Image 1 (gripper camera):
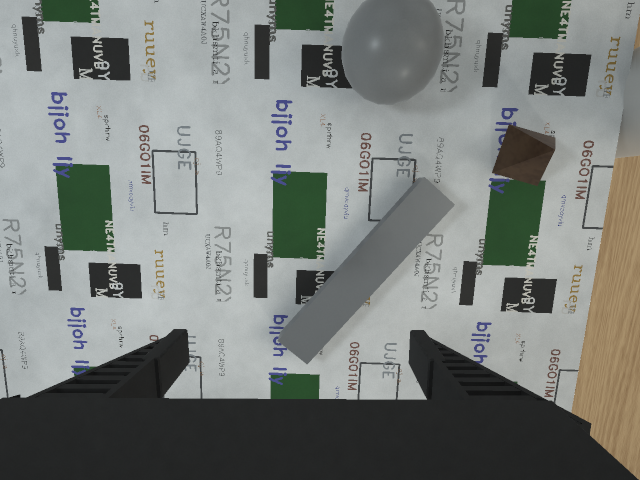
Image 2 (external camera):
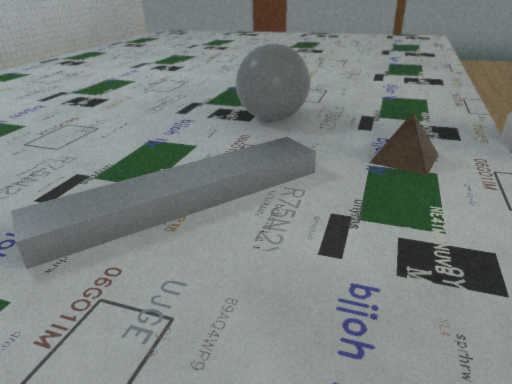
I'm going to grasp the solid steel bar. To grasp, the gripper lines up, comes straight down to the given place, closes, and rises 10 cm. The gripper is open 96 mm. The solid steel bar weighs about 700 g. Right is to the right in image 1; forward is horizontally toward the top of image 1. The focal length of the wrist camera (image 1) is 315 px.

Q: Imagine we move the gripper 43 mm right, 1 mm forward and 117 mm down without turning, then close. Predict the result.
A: It slips out of the fingers as they lift.

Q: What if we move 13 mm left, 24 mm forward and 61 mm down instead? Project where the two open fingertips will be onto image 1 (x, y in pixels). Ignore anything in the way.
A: [206, 261] and [362, 261]

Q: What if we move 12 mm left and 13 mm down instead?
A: [175, 332] and [376, 333]
